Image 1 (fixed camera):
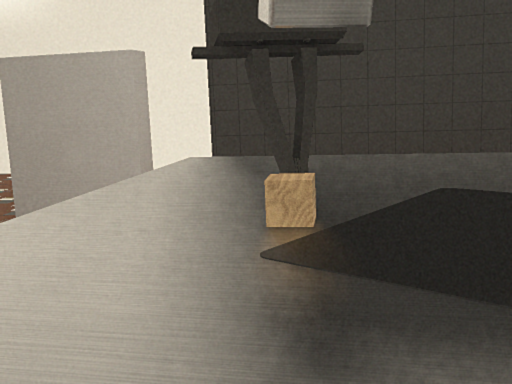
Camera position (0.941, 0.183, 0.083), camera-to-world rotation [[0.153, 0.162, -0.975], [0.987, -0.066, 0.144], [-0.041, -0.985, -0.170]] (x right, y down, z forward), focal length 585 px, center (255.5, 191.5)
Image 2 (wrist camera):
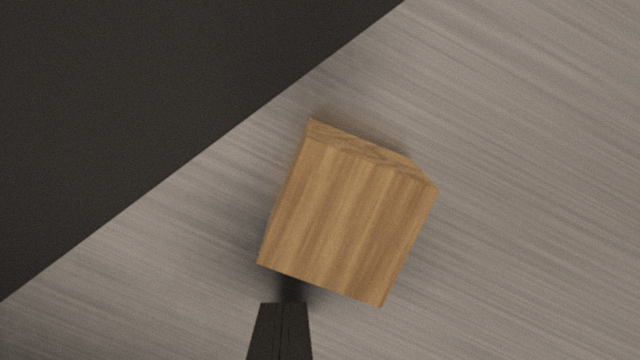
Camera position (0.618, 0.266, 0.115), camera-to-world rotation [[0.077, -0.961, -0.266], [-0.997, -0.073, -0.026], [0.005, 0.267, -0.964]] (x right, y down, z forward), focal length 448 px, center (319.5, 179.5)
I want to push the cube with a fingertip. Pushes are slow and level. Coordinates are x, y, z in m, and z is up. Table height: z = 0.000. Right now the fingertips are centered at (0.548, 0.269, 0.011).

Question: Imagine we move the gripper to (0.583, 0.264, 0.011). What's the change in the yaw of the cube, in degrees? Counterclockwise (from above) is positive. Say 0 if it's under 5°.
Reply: -24

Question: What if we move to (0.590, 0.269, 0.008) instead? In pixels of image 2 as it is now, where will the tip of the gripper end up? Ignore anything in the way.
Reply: (297, 173)
